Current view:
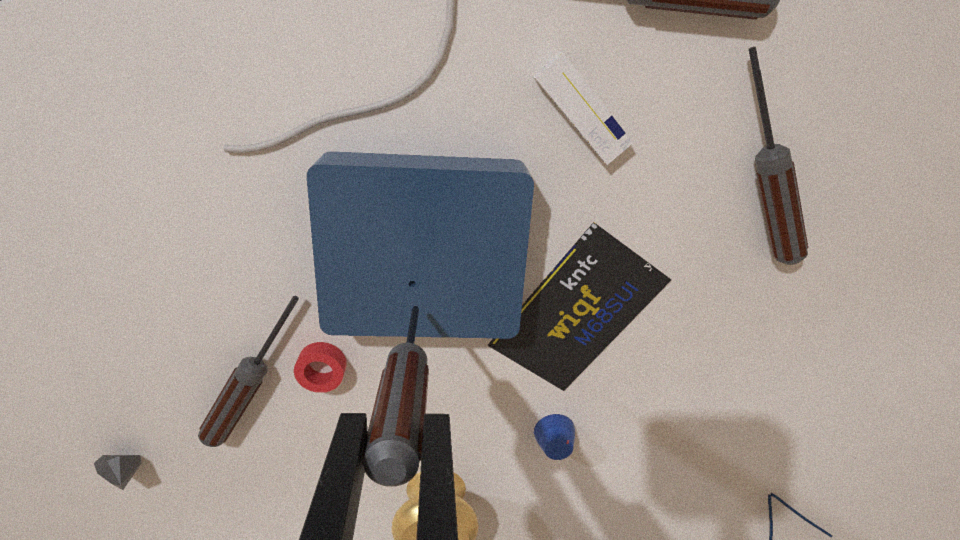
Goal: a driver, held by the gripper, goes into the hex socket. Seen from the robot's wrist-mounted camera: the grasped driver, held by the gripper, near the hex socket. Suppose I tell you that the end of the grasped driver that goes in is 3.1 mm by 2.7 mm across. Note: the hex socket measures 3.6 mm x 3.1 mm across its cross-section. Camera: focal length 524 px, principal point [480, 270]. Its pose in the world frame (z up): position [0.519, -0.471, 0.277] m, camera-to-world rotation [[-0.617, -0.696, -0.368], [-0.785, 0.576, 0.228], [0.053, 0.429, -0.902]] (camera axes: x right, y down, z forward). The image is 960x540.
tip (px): [415, 308]
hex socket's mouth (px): [412, 284]
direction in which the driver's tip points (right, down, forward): [-0.06, -0.31, 0.95]
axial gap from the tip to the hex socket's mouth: 10.6 mm
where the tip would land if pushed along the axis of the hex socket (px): [416, 297]
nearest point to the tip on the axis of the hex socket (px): [410, 295]
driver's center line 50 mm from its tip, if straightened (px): [407, 379]
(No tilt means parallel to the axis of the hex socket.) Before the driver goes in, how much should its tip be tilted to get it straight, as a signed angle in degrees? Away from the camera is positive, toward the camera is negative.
-7°
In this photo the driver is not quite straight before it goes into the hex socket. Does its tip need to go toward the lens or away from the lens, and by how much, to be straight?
Toward the lens, 7°
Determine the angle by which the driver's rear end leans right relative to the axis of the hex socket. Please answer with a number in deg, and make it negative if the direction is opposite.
-1
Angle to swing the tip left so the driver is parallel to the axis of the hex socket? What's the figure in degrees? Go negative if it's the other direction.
1
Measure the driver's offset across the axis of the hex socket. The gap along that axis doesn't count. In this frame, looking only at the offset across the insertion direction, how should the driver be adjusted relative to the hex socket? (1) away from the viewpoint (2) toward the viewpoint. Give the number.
2
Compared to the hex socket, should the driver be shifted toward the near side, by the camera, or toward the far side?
Toward the near side, 6.6 mm.
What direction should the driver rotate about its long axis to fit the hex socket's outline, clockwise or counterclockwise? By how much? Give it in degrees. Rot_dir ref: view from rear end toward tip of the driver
Hard to tell from this view: probably between 12° clockwise and 26° counterclockwise. I'd look again from closer, or from another side.
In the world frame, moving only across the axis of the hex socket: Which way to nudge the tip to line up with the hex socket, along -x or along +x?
+x
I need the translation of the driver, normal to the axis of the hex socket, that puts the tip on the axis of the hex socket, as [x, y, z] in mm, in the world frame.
[6.6, -2.9, 0.0]
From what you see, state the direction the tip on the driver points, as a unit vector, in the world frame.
[-0.10, 0.08, -0.99]
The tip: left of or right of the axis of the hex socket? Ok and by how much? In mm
right, 2.9 mm
